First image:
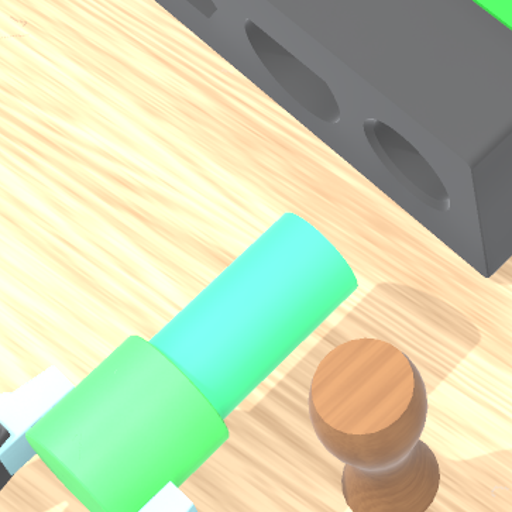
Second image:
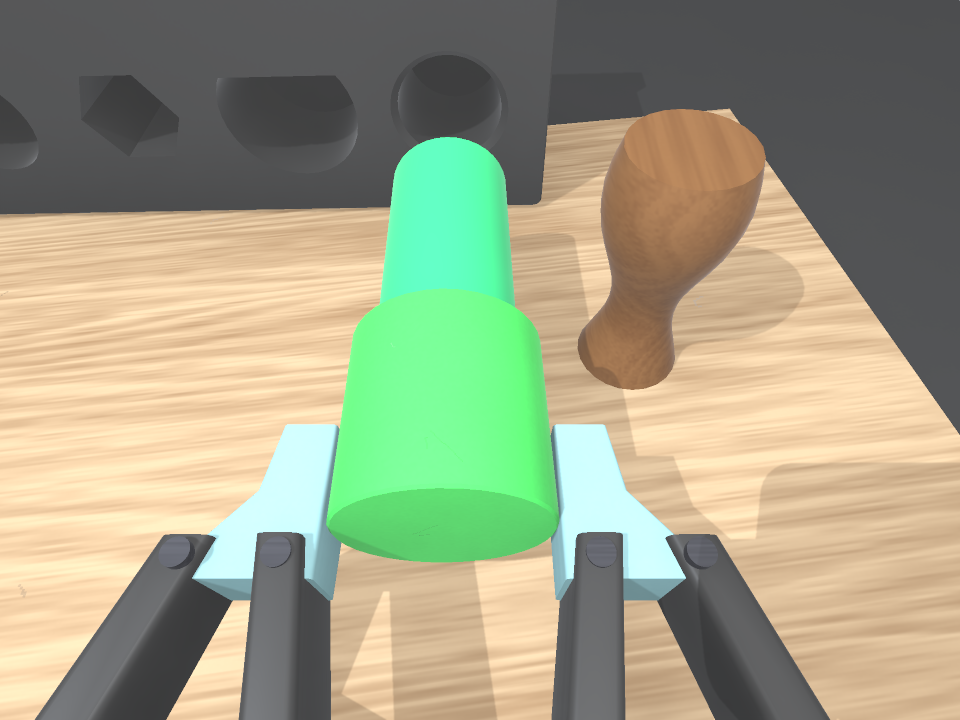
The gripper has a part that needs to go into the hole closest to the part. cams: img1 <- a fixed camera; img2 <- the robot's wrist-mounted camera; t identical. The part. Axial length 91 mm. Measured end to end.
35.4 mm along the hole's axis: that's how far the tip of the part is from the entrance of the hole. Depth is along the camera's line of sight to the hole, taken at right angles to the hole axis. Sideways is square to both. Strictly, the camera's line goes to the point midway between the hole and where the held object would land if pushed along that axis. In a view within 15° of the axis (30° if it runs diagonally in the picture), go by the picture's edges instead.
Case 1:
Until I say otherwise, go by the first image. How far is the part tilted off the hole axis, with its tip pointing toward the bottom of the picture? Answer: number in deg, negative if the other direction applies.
-1

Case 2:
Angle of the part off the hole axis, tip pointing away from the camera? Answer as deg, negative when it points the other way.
1

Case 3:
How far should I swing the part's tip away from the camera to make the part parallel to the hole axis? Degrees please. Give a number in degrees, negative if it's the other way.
-1
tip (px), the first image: (320, 250)
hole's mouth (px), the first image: (406, 165)
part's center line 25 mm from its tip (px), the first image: (256, 312)
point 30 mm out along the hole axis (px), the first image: (331, 234)
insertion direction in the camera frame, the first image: [0.67, -0.62, 0.40]
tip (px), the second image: (449, 188)
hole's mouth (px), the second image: (449, 111)
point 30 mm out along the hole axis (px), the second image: (446, 174)
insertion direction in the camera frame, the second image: [0.00, -0.82, 0.57]
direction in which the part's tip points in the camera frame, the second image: [-0.02, -0.82, 0.58]
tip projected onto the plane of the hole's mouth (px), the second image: (453, 113)
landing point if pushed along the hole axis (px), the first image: (409, 168)

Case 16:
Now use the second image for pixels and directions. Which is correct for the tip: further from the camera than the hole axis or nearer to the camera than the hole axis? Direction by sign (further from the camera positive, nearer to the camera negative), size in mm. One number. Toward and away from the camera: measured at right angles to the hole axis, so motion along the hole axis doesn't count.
0
